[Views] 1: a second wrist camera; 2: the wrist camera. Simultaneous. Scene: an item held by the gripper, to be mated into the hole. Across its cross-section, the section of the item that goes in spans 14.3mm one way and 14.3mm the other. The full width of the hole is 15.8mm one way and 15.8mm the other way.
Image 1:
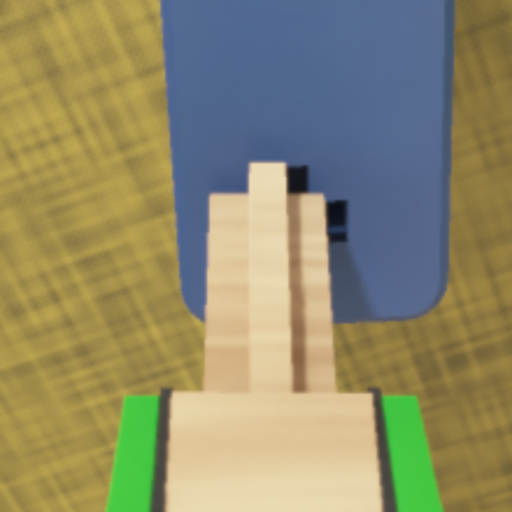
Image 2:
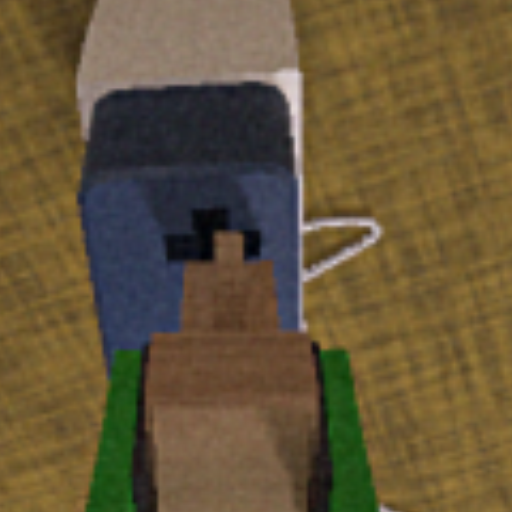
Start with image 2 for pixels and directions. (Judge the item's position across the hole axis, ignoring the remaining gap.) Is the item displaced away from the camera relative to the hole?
Yes

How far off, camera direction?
3.3 mm too far from the camera.

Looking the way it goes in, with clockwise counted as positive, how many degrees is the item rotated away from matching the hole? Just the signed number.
+3

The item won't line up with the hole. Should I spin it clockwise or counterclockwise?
Spin it 3° counterclockwise.

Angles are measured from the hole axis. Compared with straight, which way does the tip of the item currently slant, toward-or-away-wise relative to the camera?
Away from the camera

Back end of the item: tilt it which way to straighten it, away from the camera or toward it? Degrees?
Away from the camera, 16°
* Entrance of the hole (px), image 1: (286, 223)
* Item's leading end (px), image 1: (266, 208)
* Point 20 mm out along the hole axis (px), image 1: (291, 289)
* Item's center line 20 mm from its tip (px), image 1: (268, 314)
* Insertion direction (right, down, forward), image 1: [0.00, -0.46, 0.89]
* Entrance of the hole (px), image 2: (212, 246)
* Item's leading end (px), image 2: (228, 273)
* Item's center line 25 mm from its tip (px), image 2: (230, 340)
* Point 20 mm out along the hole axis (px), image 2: (212, 326)
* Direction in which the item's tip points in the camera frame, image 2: [0.01, -0.51, 0.86]
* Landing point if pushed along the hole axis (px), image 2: (228, 262)
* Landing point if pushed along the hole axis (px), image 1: (266, 199)
